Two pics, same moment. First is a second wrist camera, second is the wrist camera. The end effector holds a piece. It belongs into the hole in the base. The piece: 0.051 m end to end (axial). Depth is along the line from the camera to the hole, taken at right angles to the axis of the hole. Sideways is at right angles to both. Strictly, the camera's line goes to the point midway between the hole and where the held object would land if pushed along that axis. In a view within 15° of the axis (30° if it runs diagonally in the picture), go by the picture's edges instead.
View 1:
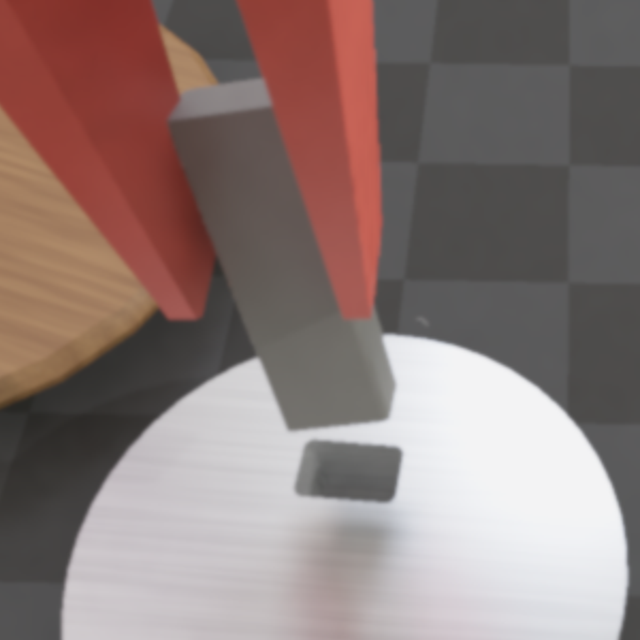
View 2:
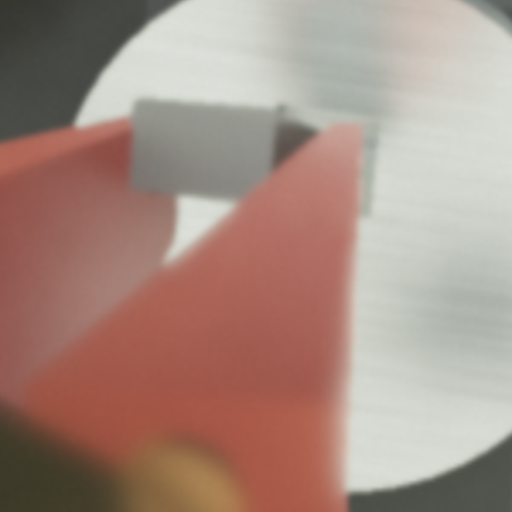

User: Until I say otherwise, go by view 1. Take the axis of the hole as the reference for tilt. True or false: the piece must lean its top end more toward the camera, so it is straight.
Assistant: True
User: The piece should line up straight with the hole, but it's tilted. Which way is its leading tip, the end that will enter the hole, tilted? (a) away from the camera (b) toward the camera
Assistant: b
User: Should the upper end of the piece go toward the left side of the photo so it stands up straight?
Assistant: No
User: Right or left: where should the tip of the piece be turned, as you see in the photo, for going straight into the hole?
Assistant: left
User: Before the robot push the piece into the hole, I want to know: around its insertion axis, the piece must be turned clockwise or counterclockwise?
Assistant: Clockwise
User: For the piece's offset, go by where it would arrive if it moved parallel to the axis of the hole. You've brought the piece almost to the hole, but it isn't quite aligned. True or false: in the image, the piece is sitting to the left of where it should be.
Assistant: False
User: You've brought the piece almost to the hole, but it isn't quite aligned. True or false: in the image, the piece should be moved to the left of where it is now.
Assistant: True
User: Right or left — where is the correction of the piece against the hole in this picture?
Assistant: Left
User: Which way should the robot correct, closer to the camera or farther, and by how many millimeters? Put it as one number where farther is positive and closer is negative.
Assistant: +0.8 mm
